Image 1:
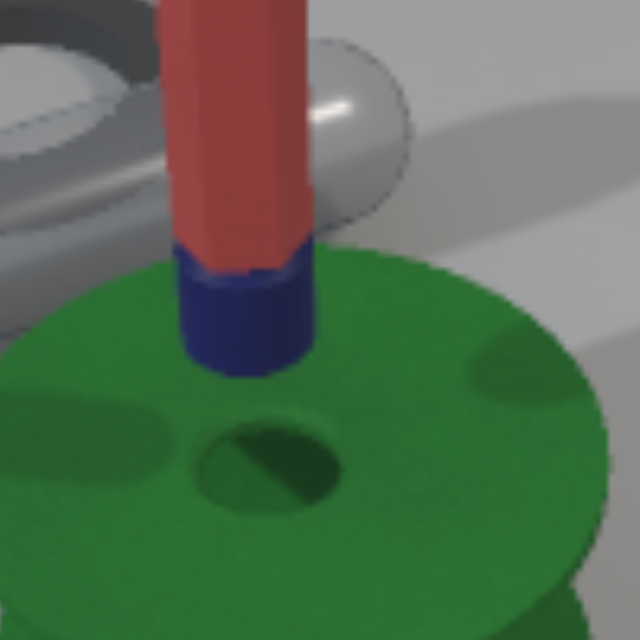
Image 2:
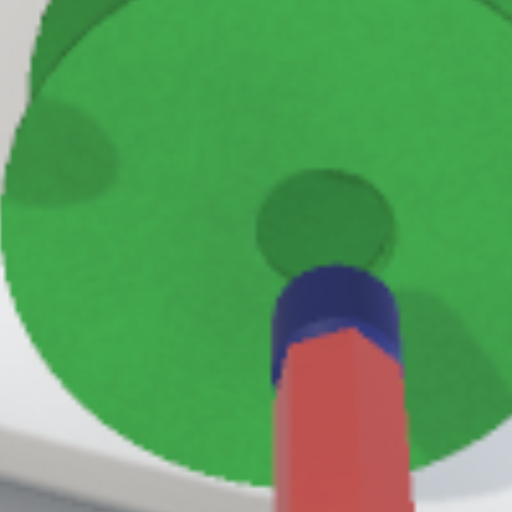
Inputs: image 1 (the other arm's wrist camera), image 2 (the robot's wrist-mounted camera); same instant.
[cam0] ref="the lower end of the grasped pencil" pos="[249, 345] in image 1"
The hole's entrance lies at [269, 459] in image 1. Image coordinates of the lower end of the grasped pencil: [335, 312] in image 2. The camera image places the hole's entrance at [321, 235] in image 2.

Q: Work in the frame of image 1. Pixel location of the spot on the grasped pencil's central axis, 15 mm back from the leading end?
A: [238, 150]

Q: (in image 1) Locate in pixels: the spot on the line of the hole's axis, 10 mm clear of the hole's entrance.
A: [263, 341]

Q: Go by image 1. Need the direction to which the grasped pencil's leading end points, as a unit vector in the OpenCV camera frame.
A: [0.01, 0.70, 0.72]

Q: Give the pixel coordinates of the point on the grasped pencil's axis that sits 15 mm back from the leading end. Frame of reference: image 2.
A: [340, 437]

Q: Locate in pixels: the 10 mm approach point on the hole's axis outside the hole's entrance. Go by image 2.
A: [323, 307]

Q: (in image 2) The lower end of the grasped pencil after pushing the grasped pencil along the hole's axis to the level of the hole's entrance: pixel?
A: [332, 240]

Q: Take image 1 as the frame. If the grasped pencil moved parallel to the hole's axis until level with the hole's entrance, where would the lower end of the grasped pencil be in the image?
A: [255, 461]

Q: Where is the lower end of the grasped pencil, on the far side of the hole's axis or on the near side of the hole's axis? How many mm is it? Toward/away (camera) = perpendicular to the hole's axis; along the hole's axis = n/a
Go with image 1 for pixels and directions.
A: 0 mm

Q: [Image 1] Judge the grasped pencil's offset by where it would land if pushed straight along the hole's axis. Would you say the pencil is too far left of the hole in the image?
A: Yes
